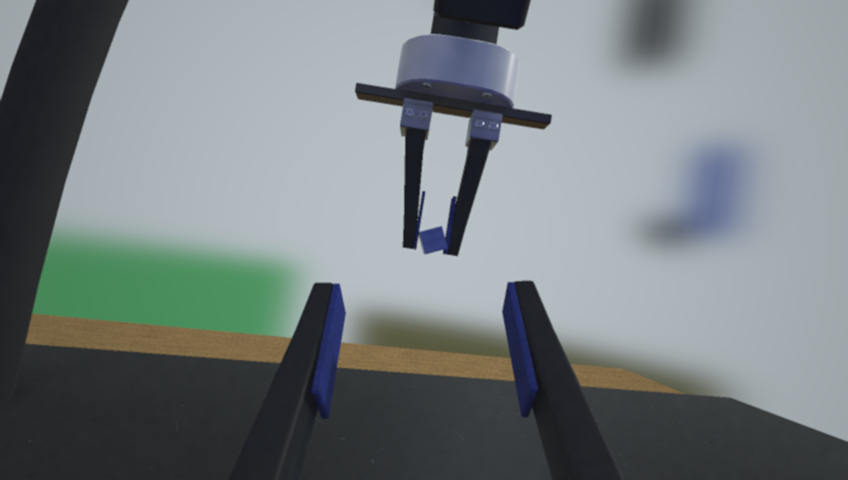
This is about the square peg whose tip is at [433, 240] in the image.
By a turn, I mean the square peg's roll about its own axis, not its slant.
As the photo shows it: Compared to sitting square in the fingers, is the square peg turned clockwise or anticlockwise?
anticlockwise
